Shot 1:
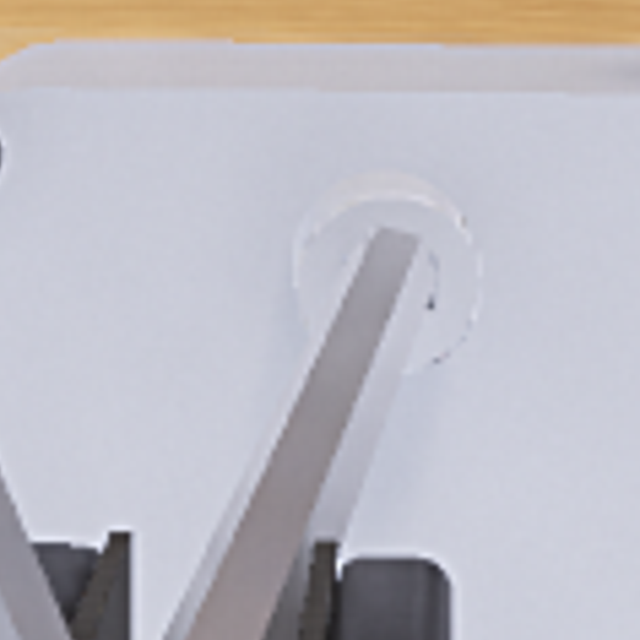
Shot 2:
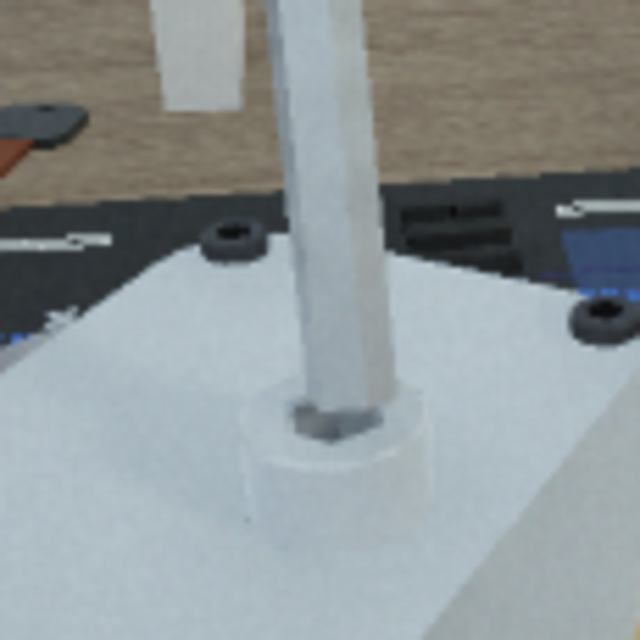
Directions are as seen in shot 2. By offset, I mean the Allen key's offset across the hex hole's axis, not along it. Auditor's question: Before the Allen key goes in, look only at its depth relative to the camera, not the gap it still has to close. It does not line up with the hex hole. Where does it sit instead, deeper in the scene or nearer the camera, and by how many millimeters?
Nearer the camera, 1.2 mm
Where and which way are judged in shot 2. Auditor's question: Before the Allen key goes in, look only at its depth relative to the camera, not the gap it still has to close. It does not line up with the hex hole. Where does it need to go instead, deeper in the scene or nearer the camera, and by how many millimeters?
Deeper in the scene, 1.2 mm
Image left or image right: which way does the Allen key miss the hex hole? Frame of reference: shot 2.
Image right
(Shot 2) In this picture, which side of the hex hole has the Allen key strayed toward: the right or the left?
It has strayed toward the right.
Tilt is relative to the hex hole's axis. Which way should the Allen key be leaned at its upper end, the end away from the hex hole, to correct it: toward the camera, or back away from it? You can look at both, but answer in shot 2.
Toward the camera
